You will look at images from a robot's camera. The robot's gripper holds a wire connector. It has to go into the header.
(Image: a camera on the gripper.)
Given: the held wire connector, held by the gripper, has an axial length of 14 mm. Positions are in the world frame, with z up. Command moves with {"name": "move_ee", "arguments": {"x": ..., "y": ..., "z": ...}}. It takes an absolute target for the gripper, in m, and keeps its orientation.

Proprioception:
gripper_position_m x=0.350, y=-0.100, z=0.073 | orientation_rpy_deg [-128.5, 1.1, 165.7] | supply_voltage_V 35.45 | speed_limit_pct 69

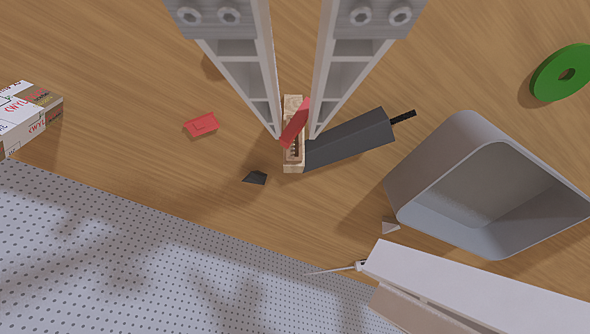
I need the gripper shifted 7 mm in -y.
{"name": "move_ee", "arguments": {"x": 0.350, "y": -0.107, "z": 0.073}}
